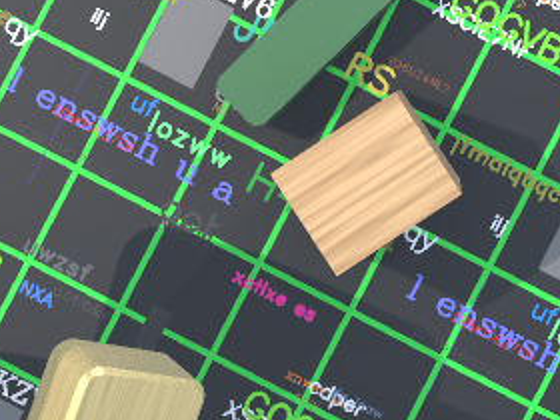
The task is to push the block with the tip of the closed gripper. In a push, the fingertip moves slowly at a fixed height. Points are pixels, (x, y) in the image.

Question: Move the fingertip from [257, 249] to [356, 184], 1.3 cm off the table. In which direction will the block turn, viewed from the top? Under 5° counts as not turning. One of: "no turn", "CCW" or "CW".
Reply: no turn
